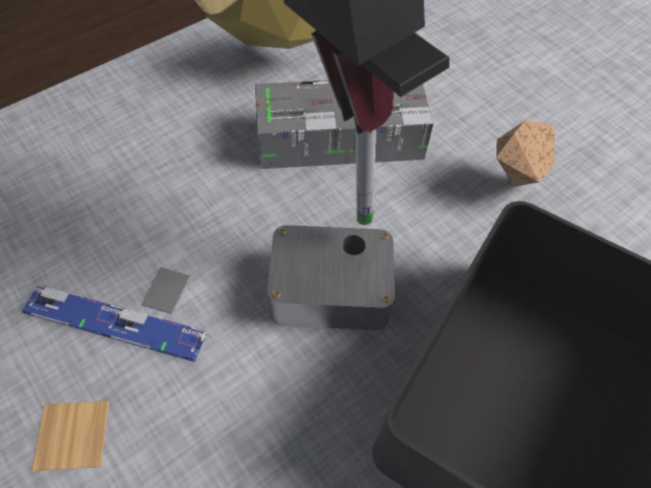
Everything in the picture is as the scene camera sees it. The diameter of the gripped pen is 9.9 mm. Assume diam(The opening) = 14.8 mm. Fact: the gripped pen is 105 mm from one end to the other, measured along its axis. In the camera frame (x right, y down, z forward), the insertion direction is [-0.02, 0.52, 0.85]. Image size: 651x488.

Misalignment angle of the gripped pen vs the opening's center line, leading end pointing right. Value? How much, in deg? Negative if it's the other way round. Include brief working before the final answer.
Leading end at (364, 219)
50 mm back along its center line: (365, 158)
If it were straight, that would be at (372, 166)
The difference has a component of 7.3 px left
At about 1.91 px/mm, that's 7.3 / 1.91 = 3.8 mm
Its tail end leans asin(3.8 / 50) = 4° that way, so its leading end points right
Answer: 4
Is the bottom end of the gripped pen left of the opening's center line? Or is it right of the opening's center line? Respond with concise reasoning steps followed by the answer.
Leading end at (364, 219), opening at (353, 245)
Gap along the axis ≈ 23.0 mm
Pushed straight in, it lands at (361, 240)
Its miss has a component of 7.2 px right
Scale that way ≈ 1.6 px/mm
Offset = 7.2 / 1.6 = 4.5 mm
Answer: Right
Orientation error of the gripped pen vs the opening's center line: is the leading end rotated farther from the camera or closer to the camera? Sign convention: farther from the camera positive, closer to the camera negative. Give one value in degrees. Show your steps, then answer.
If it were straight, the gripped pen would be seen about 34° from end-on
It's seen about 40° from end-on
Its tail end leans 40 - 34 = 6° farther from the camera, so its leading end points closer to the camera
Answer: -6
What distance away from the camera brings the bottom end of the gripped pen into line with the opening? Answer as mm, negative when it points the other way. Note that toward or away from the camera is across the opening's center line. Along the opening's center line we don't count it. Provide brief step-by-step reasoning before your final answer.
Leading end at (364, 219), opening at (353, 245)
Gap along the axis ≈ 23.0 mm
Pushed straight in, it lands at (361, 240)
Its miss has a component of 5.6 px farther from the camera
Scale that way ≈ 1.36 px/mm
Offset = 5.6 / 1.36 = 4.1 mm
Answer: -4.1
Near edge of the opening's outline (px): (352, 255)
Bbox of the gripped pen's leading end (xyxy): [358, 214, 371, 224]
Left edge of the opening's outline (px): (342, 243)
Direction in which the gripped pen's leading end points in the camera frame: [0.04, 0.61, 0.79]
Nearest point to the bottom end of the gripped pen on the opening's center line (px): (356, 224)
